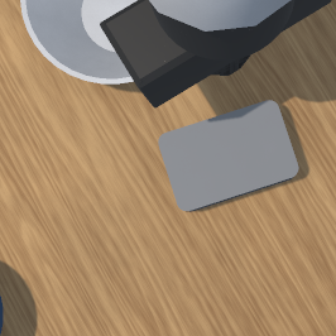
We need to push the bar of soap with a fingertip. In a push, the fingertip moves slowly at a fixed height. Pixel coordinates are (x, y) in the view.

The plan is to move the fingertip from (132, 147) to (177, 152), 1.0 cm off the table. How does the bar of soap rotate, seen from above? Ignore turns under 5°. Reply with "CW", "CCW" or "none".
none
